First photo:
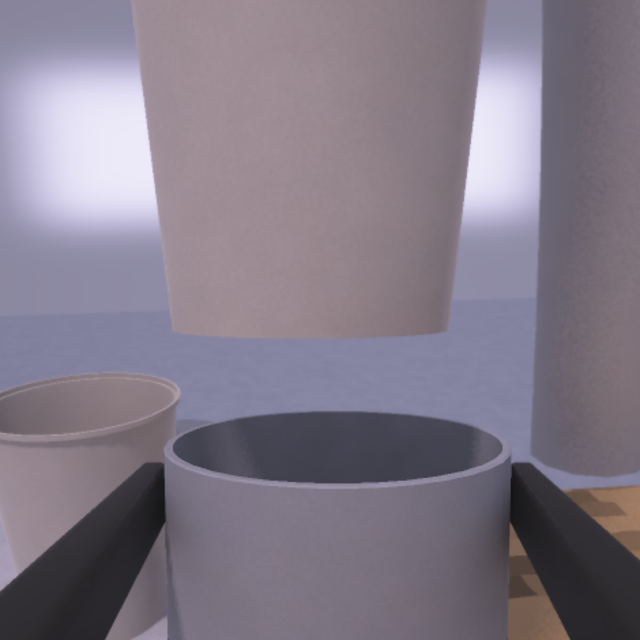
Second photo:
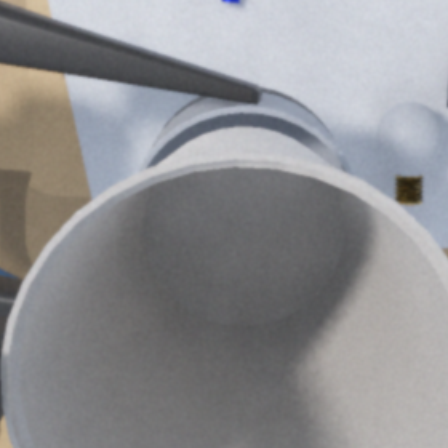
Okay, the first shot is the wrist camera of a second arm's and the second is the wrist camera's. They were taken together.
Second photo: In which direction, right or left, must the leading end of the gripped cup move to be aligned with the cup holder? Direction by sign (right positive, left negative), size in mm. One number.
+0.3
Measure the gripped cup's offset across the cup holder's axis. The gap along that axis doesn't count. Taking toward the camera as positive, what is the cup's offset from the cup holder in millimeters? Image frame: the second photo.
5.3 mm
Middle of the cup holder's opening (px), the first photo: [337, 439]
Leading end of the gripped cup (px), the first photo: [311, 328]
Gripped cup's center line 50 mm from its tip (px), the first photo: [310, 71]
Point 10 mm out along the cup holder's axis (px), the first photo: [337, 391]
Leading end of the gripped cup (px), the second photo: [243, 229]
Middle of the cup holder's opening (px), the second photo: [245, 225]
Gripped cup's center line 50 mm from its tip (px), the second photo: [243, 298]
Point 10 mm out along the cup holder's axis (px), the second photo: [245, 235]
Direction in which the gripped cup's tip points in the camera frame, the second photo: [-0.01, -0.20, 0.98]
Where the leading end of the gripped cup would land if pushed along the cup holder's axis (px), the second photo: [243, 207]
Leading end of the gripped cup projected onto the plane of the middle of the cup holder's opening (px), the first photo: [311, 440]
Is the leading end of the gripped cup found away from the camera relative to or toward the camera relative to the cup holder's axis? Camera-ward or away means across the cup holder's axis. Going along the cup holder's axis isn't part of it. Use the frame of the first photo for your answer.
Toward
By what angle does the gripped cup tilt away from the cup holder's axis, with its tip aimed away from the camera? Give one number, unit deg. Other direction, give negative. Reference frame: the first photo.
0
